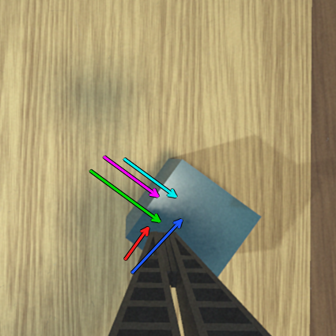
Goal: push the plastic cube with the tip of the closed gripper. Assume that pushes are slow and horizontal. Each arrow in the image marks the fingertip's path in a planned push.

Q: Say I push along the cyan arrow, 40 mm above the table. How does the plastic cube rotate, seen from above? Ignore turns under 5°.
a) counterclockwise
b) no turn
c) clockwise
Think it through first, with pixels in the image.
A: The push goes from (124, 159) to (175, 196).
In the image, it goes mostly right.
The center of mass is at (183, 216). Projected to the push's height, it's at (186, 220).
The push's line passes above the center of mass.
Pushing right, above the center of mass, turns it clockwise.
Answer: c
